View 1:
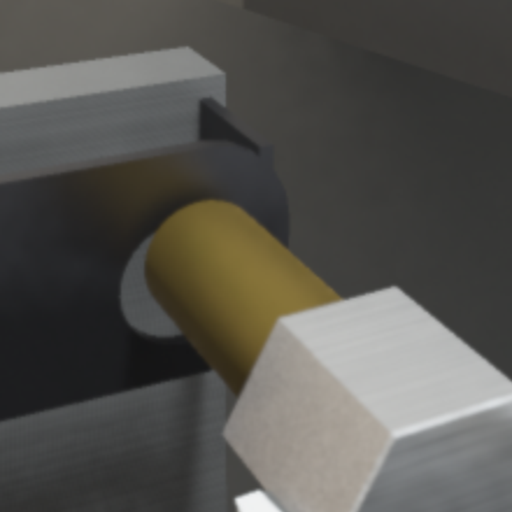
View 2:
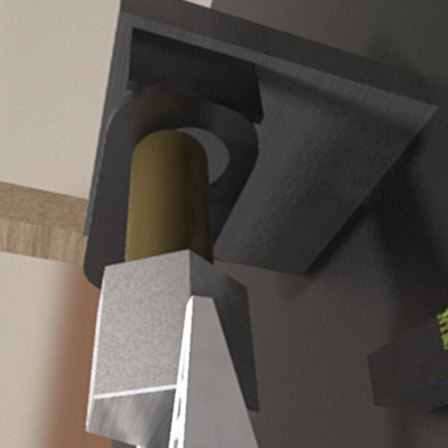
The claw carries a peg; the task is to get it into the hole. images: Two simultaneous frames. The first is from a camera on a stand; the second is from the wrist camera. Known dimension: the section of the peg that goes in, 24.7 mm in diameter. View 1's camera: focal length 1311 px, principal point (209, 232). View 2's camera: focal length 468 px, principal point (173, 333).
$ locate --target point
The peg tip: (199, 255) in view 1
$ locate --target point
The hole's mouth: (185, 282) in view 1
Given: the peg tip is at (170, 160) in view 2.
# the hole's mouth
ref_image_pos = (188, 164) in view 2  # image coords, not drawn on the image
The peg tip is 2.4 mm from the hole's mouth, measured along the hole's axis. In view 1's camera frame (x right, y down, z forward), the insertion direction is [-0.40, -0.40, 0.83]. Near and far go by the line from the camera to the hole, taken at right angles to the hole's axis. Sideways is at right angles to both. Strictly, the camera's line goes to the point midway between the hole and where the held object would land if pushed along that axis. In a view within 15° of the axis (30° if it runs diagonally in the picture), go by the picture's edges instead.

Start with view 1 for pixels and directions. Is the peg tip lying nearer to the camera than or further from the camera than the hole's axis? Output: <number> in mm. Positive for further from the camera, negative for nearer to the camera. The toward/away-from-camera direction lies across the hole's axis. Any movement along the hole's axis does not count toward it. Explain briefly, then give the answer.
View 1: tip at (199, 255), hole at (185, 282)
View 2: tip at (170, 160), hole at (188, 164)
Let g be the gap along the axis, d the offset away from view 1's camera, and s the offset to the right in view 1
s ≈ 5.7 mm
In view 1 it looks -2.2 mm out along the axis: 0.58 g + 0.82 d - 0.02 s = -2.2
In view 2 it looks -1.6 mm out along the axis: 0.63 g - 0.25 d - 0.74 s = -1.6
Solving: g = 2.5 mm, d = -4.3 mm
=> -4.3

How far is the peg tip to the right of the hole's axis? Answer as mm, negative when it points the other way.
+5.7
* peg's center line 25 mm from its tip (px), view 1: (254, 312)
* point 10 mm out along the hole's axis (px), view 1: (206, 304)
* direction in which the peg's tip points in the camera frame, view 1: [-0.40, -0.40, 0.83]
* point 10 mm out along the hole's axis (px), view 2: (188, 185)
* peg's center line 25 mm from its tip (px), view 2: (169, 215)
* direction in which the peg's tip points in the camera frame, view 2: [0.00, -0.85, 0.52]
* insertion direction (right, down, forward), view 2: [0.00, -0.85, 0.52]
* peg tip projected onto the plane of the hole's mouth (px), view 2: (170, 155)
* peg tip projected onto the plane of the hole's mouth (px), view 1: (194, 250)
